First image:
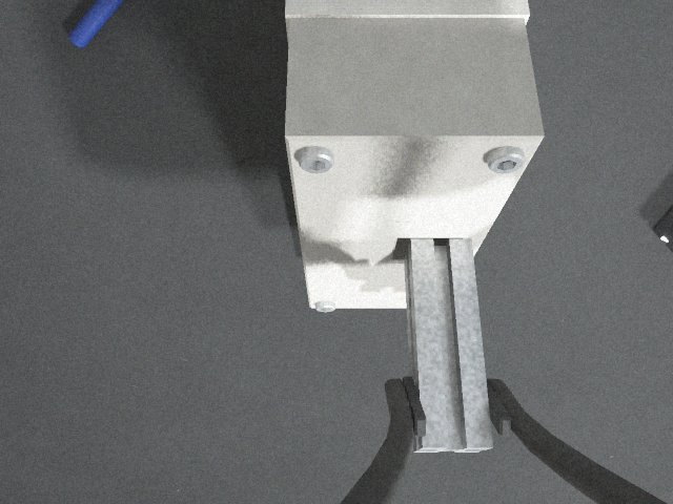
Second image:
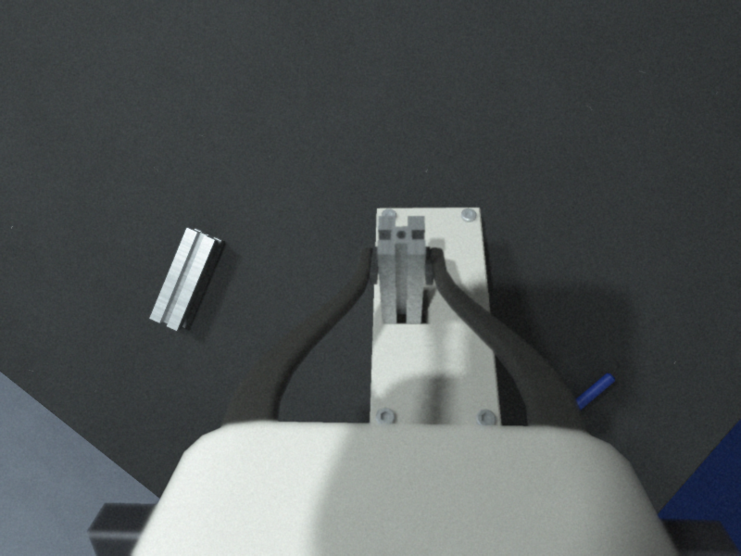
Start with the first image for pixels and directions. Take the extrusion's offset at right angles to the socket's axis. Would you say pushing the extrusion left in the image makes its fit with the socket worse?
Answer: No

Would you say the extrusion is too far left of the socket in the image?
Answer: No
